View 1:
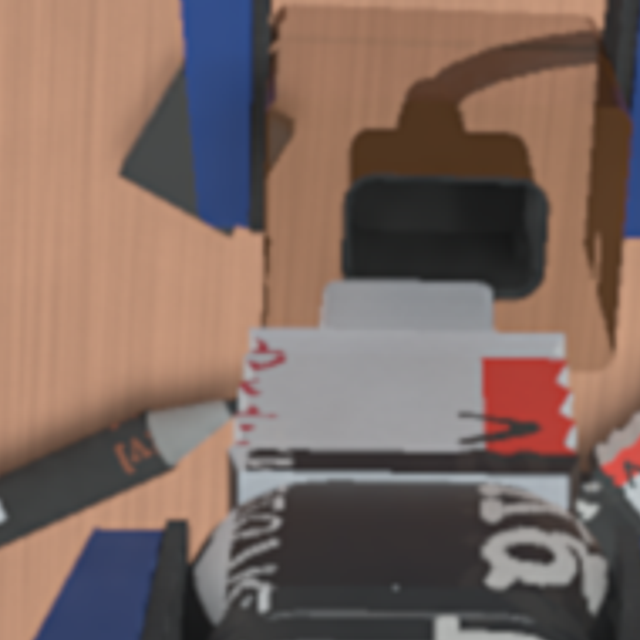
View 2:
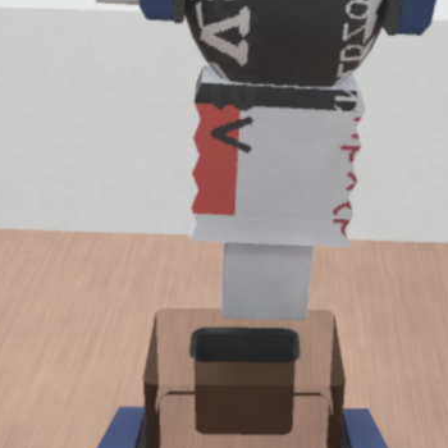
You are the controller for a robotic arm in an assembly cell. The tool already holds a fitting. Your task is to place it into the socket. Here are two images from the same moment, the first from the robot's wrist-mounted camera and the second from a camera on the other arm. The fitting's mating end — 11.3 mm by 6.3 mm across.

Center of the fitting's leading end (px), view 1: (407, 322)
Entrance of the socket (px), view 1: (445, 238)
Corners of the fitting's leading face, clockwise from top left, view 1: (328, 280), (488, 283), (485, 364), (327, 361)
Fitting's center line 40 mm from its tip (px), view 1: (401, 614)
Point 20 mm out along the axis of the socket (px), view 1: (460, 358)
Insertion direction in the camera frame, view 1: [-0.08, -0.36, 0.93]
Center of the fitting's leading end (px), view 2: (263, 308)
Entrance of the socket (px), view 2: (244, 344)
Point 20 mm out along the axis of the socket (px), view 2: (246, 199)
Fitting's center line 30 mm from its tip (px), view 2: (279, 87)
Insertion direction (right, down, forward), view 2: [-0.02, 0.90, 0.44]
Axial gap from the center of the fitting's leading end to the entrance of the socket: 2 mm
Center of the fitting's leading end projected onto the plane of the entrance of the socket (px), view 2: (263, 324)
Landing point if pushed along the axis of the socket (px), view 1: (406, 308)
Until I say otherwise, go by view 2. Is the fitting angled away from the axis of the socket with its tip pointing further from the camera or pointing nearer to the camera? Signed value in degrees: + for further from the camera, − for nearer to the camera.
1
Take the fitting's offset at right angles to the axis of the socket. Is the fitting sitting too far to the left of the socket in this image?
No
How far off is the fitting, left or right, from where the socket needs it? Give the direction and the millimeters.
2 mm right
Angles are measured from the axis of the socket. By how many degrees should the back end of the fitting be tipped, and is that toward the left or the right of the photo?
2°, toward the left.
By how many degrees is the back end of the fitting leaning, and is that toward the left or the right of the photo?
2°, toward the right.
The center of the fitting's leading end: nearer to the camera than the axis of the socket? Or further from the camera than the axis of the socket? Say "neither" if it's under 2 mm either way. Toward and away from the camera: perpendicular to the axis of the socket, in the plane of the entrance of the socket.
Further
